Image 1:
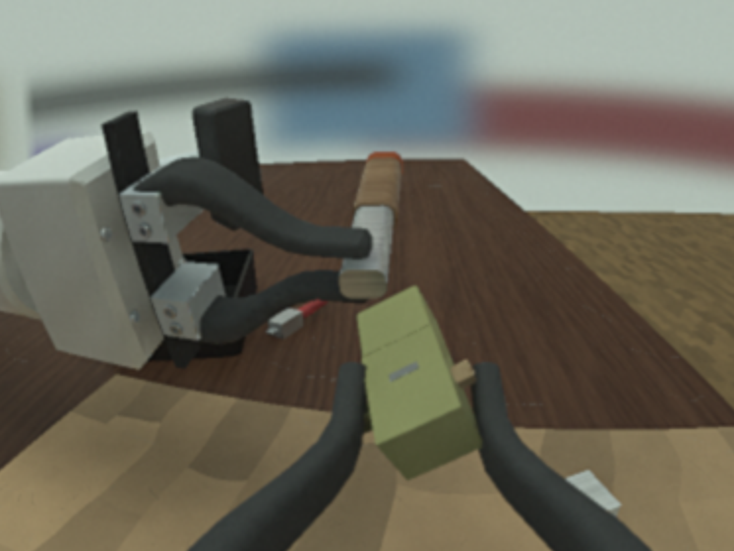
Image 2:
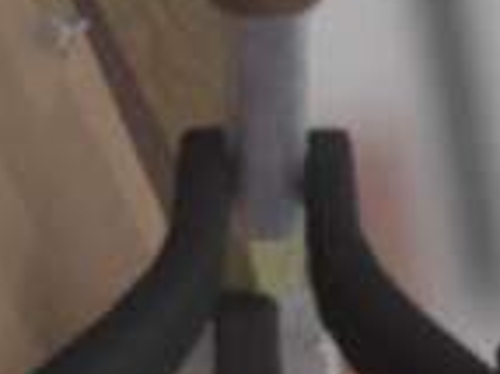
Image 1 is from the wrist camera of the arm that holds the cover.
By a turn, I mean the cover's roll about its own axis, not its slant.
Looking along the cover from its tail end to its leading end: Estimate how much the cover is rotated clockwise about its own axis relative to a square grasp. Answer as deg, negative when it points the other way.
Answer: -25

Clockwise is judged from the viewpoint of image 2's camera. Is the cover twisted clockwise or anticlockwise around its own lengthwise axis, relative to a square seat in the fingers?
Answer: Clockwise

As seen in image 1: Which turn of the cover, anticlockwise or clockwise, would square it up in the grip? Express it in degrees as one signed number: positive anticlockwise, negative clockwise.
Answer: -25

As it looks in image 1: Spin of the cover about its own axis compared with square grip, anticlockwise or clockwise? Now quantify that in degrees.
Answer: Anticlockwise, 25 degrees
